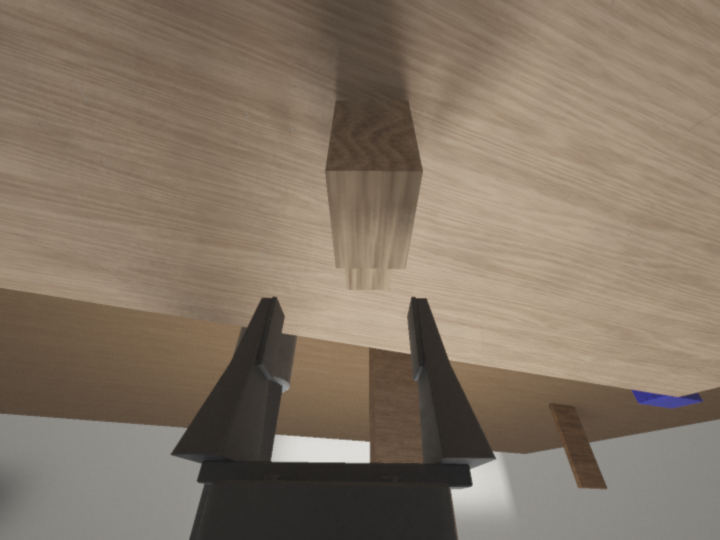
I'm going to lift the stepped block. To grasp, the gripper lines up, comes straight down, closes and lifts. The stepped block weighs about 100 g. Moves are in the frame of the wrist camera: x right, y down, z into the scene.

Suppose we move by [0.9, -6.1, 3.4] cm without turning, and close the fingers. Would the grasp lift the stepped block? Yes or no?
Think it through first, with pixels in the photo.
Open fingertips: [312, 195] and [415, 195]
Their height above the table: 1.5 cm
Way in: clear.
The fingers overlap it by 4.5 cm from their tips.
Width at the pads: 3.5 cm
Once gripped, the pads press on it head-on.
Weight: about 100 g
Center of mass: [370, 206], 0.1 cm horizontally from the middle of where it's gripped
The pads can hold that.
Answer: Yes
